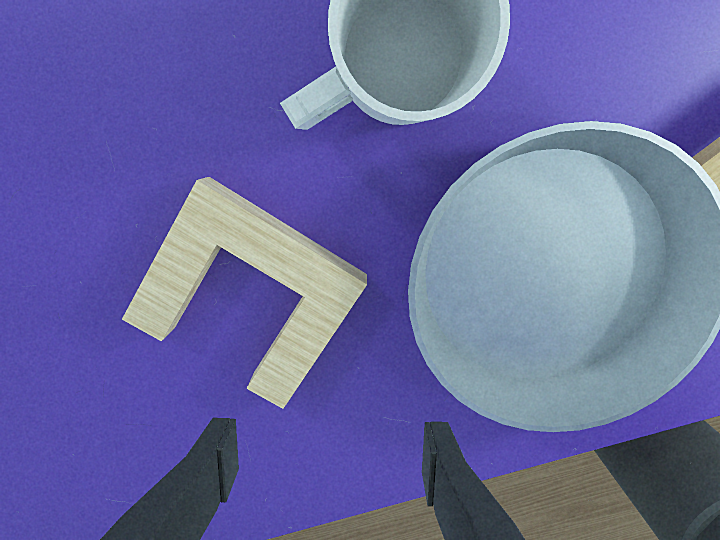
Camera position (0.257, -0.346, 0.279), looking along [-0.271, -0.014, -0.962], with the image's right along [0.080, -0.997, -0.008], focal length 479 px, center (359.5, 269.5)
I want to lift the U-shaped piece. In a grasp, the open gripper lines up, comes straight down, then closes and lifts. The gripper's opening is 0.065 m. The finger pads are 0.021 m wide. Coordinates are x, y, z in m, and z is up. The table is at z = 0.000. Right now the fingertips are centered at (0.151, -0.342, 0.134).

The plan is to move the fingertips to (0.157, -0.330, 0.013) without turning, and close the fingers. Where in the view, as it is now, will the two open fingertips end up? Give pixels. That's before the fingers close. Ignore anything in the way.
(268, 307) and (378, 308)

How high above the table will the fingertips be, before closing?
0.013 m

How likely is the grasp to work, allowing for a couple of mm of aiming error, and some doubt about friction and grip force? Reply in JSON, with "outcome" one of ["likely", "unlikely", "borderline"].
{"outcome": "likely"}
